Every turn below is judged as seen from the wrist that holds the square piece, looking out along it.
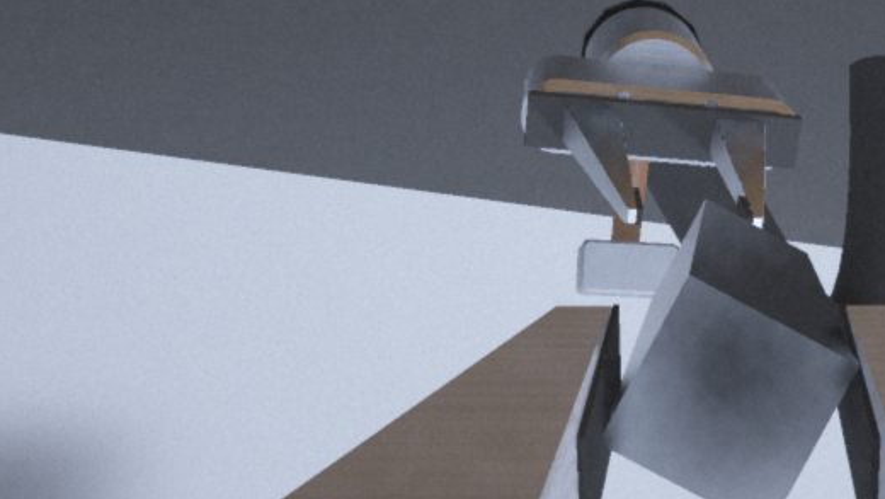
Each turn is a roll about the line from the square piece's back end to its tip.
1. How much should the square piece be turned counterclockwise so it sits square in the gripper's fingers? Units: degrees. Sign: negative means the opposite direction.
28
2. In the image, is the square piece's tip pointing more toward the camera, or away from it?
Away
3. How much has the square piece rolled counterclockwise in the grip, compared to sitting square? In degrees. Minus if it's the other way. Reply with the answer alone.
-28
